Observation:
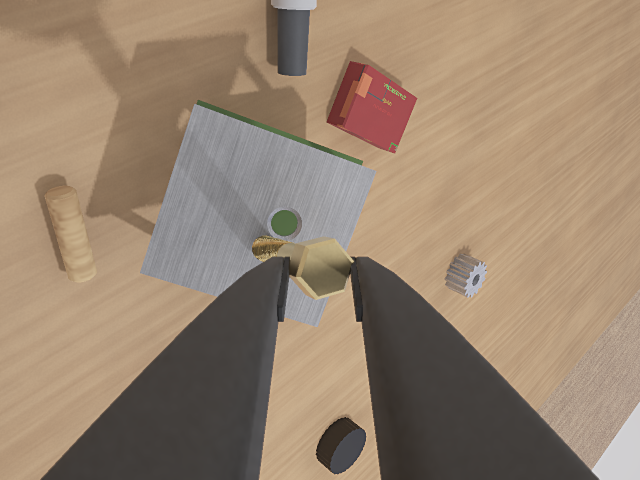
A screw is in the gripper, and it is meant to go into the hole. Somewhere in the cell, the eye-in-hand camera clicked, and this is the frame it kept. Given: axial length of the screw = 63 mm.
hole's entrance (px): (284, 223)
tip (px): (263, 248)
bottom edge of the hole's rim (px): (284, 237)
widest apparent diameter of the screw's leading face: 25 px
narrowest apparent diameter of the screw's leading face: 24 px
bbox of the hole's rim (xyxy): [271, 210, 298, 237]
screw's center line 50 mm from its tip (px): (309, 263)
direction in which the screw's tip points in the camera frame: [-0.37, -0.08, 0.93]
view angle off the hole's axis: 11°

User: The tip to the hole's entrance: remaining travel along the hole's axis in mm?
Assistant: Unclear from nearly end-on: about 0 to 12 mm. A side view would help.
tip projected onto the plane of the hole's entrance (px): (263, 247)

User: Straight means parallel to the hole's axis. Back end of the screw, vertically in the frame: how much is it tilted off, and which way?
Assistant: 6°, up

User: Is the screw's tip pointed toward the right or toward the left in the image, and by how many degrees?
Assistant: Toward the left, 14°

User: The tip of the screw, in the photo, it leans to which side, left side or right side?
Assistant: left

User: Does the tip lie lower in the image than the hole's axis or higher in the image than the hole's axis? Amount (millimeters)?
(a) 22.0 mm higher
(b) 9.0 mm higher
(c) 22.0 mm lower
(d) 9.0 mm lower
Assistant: d
